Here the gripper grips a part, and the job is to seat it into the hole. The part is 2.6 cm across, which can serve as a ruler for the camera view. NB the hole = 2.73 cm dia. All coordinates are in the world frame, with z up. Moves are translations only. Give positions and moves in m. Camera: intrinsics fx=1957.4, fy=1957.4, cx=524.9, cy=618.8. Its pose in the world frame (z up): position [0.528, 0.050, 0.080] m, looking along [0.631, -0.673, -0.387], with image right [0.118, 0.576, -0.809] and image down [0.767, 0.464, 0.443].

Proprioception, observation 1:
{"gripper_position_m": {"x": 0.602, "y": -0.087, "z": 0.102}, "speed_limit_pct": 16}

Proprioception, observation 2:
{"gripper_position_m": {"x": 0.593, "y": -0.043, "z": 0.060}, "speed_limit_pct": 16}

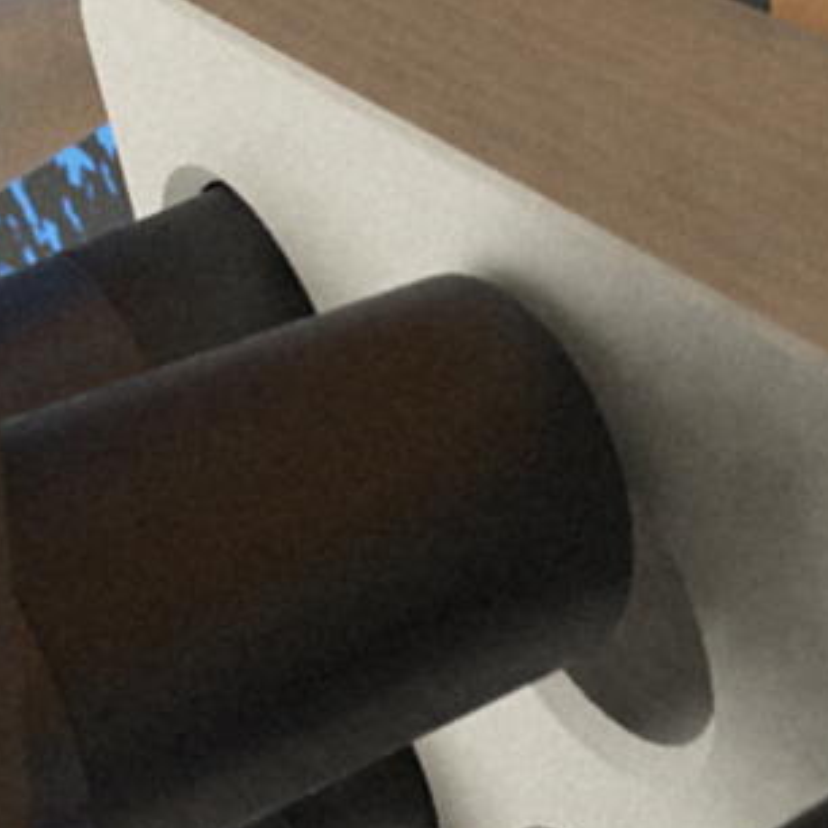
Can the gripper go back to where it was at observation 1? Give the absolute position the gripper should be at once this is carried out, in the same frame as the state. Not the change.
{"x": 0.602, "y": -0.087, "z": 0.102}
